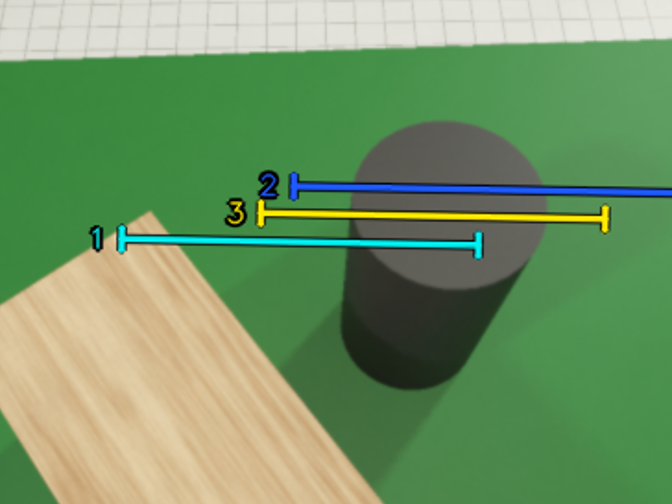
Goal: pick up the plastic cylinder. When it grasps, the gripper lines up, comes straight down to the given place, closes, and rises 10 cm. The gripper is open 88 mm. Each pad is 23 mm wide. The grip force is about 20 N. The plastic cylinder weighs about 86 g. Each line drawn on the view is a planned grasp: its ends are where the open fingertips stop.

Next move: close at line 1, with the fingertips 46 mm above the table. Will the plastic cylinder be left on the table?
Yes
